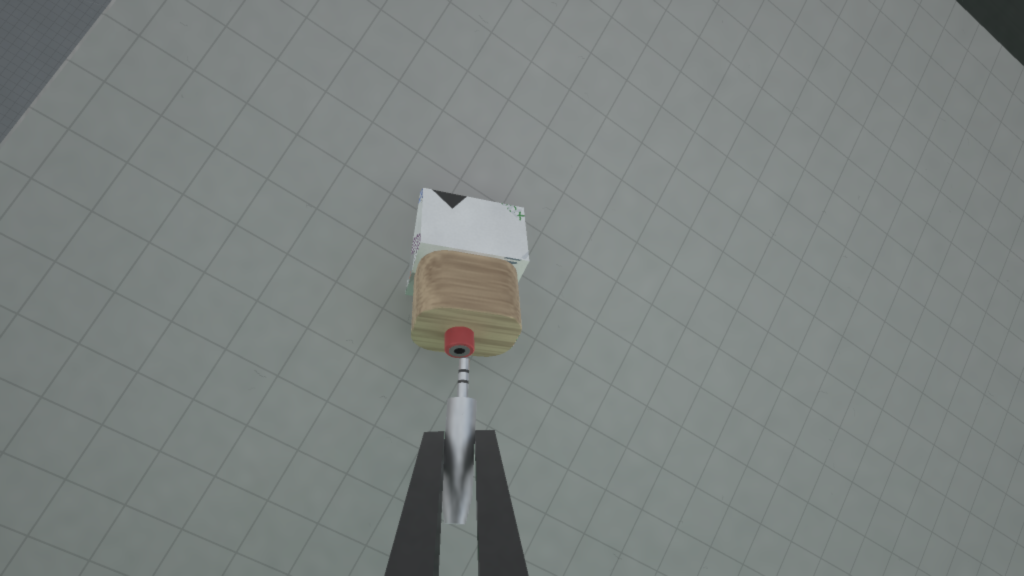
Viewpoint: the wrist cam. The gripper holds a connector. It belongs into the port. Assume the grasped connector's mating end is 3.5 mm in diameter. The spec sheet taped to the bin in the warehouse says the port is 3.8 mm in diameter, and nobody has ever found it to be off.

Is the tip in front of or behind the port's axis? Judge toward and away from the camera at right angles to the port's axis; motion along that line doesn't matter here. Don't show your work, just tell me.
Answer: behind
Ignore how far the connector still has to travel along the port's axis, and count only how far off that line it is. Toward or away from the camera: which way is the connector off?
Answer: Away from the camera
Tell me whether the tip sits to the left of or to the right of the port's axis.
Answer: right
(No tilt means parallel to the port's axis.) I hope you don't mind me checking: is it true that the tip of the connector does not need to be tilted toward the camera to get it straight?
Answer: Yes
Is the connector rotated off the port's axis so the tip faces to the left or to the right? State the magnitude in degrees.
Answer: right, 4°
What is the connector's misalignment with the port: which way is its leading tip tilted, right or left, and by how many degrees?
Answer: Right, 4 degrees
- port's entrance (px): (459, 351)
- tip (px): (464, 358)
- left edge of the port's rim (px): (453, 351)
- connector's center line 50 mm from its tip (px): (455, 522)
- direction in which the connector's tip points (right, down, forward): [0.02, -0.91, 0.41]
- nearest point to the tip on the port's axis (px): (459, 356)
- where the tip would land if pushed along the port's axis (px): (464, 352)
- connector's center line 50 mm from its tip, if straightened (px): (466, 514)
